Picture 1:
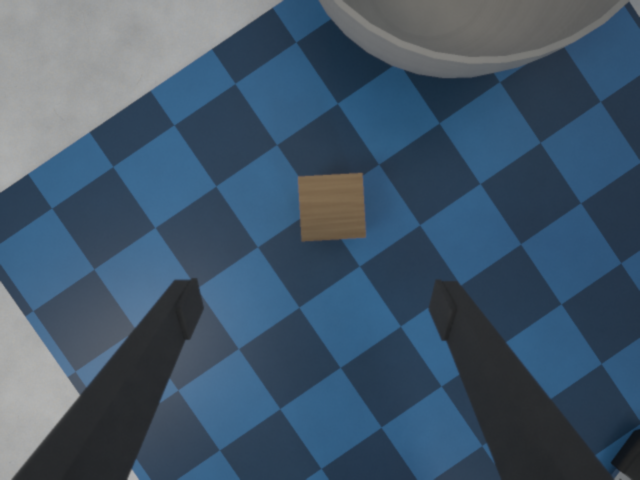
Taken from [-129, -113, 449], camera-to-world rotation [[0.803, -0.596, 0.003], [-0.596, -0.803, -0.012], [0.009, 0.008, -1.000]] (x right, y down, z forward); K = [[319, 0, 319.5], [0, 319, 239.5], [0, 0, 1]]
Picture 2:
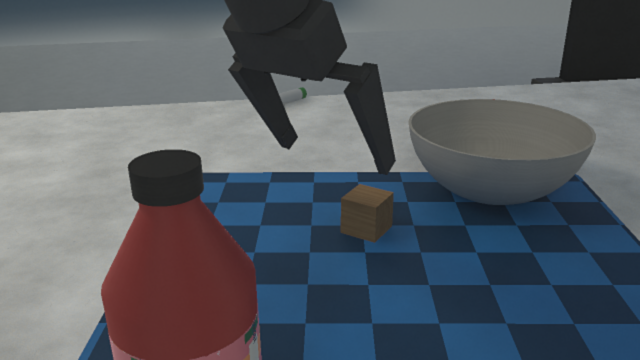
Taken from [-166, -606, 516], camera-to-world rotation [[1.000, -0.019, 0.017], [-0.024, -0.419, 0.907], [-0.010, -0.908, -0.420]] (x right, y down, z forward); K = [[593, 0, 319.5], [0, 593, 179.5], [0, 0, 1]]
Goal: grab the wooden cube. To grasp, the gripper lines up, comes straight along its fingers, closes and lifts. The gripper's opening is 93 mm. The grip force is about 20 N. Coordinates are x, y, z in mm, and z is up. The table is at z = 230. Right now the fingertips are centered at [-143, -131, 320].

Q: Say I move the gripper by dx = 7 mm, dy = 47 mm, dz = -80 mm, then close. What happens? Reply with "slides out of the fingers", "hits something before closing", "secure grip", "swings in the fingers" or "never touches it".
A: hits something before closing

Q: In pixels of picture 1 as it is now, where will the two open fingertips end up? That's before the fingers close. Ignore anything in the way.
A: [211, 207] and [353, 208]

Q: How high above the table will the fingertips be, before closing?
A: 10 mm
